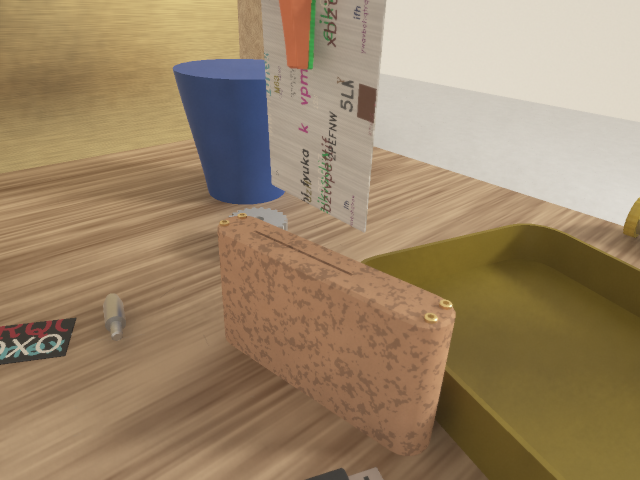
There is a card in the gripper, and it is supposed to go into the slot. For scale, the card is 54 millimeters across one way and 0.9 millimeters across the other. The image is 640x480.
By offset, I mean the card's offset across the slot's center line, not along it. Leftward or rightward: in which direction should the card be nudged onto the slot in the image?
Leftward

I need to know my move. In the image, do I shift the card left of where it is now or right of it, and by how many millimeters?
Left of it, 6.3 mm

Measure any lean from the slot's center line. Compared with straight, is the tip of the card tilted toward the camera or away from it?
The tip is tilted 10° away from the camera.

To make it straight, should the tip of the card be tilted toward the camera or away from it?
The tip should be tilted 10° toward the camera.

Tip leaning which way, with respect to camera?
Away from the camera.

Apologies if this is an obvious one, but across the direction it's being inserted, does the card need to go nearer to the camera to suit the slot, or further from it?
nearer

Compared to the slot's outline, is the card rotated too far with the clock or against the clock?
with

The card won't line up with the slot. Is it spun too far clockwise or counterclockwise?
It's spun 2° too far clockwise.
